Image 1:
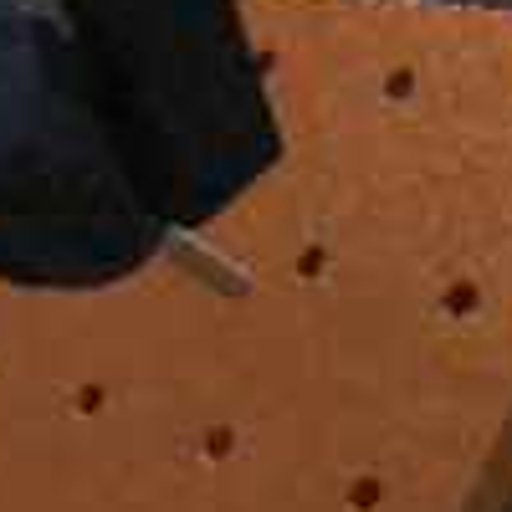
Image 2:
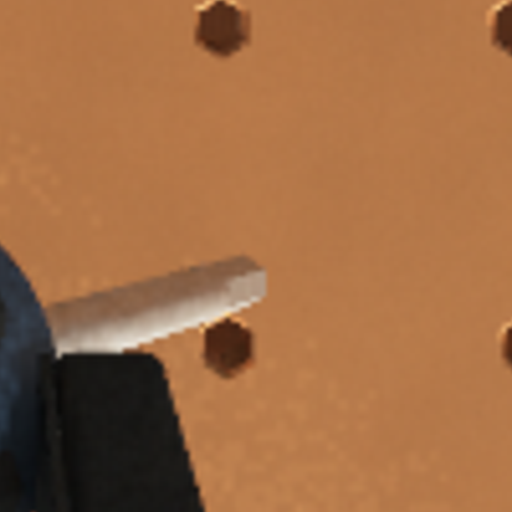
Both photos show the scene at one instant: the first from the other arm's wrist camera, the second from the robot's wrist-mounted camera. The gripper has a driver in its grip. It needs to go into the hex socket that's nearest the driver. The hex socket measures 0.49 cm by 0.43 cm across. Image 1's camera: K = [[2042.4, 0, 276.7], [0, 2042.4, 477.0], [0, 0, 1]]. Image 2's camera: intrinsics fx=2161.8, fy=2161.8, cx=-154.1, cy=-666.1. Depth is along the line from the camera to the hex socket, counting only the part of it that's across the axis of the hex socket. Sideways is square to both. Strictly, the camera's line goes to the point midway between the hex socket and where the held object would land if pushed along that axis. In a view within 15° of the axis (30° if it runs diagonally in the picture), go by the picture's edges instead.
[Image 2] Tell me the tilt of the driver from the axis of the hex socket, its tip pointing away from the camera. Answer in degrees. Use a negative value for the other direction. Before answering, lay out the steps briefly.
Tip at (245, 279)
30 mm back along its center line: (112, 319)
If it were straight, that would be at (323, 415)
The difference has a component of 163.7 px towards the camera
At about 14.44 px/mm, that's 163.7 / 14.44 = 11.3 mm
Its rear end leans asin(11.3 / 30) = 22° that way, so its tip points away from the camera
Answer: +22
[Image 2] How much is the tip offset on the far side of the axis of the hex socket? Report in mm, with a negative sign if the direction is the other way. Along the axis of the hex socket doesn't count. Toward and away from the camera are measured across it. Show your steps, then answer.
Image 2: tip at (245, 279), hex socket at (227, 346)
Image 1: tip at (238, 286), hex socket at (308, 262)
Let g be the gap along the axis, d the offset away from image 2's camera, and s the offset to the right in image 2
s ≈ 4.1 mm
In image 2 it looks -3.8 mm out along the axis: 0.35 g + 0.94 d - 0.03 s = -3.8
In image 1 it looks 5.0 mm out along the axis: 0.72 g + 0.5 d + 0.47 s = 5.0
Solving: g = 9.4 mm, d = -7.4 mm
Answer: -7.4
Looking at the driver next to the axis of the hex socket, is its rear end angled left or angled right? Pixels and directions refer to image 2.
Left
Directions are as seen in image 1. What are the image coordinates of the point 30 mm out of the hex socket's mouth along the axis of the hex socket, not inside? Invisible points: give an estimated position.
(173, 149)
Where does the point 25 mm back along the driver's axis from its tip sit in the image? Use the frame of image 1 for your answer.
(186, 253)
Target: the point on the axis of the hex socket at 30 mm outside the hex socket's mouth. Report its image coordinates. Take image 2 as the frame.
(297, 487)
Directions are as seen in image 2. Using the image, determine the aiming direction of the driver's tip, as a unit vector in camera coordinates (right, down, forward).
[0.48, 0.27, 0.84]
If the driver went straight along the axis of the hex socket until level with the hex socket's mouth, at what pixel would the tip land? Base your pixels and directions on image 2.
(226, 245)
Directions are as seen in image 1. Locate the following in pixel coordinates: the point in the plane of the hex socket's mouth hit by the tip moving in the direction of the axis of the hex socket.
(279, 318)
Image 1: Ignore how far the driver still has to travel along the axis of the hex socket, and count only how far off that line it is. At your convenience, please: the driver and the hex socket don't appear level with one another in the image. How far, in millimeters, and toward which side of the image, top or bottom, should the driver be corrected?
Toward the top, 8.2 mm
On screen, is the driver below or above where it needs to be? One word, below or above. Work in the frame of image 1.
below
